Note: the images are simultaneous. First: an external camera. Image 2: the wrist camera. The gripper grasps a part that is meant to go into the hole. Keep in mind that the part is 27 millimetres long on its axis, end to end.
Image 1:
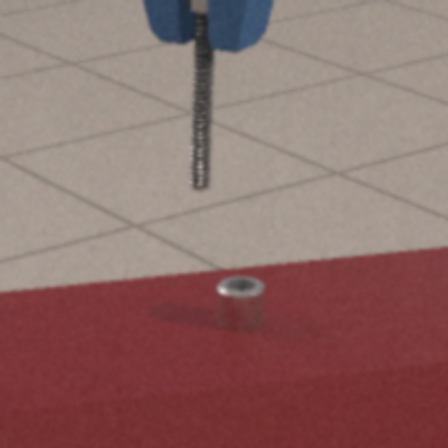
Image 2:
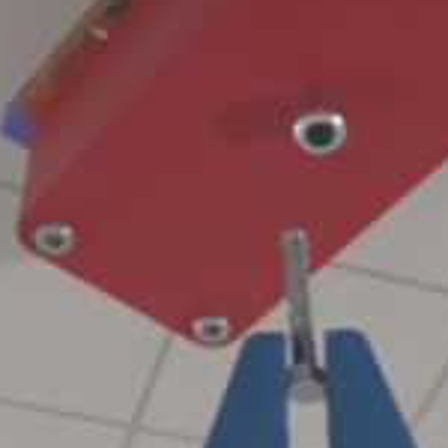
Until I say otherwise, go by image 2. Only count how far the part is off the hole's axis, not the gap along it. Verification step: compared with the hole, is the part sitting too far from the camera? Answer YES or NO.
YES

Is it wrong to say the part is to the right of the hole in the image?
Yes

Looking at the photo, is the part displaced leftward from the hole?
Yes
